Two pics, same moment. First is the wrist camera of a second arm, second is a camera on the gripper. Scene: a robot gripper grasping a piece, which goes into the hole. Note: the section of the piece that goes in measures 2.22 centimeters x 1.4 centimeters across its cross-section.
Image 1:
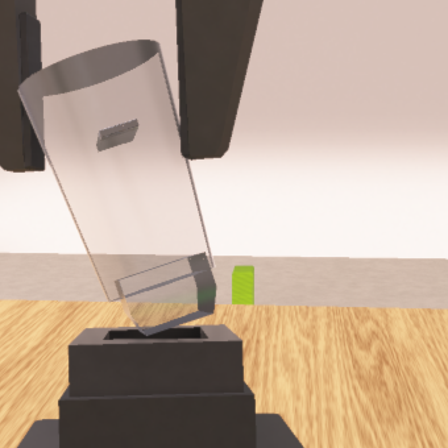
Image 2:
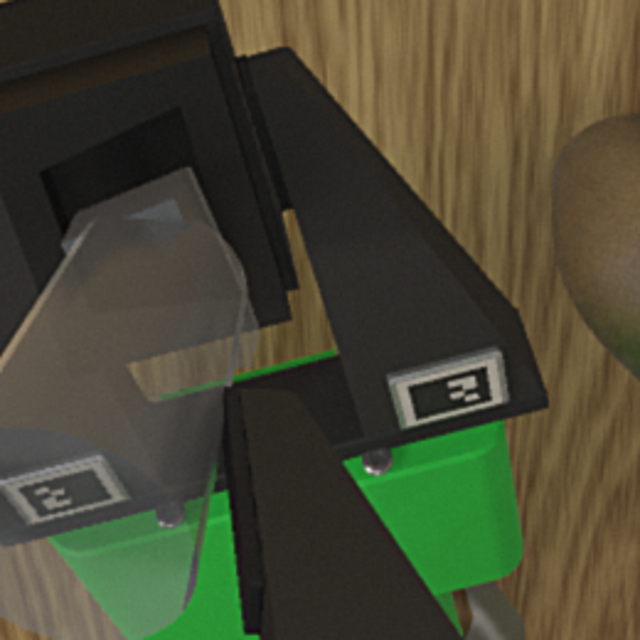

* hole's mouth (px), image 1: (155, 333)
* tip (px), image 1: (174, 322)
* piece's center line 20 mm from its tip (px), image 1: (136, 210)
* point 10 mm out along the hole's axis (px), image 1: (153, 274)
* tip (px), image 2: (173, 242)
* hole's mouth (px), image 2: (138, 224)
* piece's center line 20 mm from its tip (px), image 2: (127, 358)
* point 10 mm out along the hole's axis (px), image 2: (141, 273)
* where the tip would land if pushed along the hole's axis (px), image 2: (172, 233)
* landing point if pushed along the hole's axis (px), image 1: (174, 334)
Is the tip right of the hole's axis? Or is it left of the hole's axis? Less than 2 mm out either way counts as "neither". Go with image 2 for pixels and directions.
right
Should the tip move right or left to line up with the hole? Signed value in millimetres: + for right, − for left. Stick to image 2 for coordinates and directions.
-4
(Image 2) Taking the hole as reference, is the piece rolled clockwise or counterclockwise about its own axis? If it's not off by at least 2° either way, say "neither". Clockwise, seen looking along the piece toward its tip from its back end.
counterclockwise
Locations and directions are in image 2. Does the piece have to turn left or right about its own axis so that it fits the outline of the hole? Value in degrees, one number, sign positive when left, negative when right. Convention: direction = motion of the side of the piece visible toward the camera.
-6
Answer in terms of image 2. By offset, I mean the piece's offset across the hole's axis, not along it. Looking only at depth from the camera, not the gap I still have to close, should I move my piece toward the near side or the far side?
Toward the near side.
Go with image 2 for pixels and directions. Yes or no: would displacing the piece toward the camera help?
Yes
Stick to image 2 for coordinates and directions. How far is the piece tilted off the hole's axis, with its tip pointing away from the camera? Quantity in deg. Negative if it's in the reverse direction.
-4
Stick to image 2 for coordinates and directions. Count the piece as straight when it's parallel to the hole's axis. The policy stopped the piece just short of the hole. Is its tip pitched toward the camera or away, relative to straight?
Its tip is pitched toward the camera.
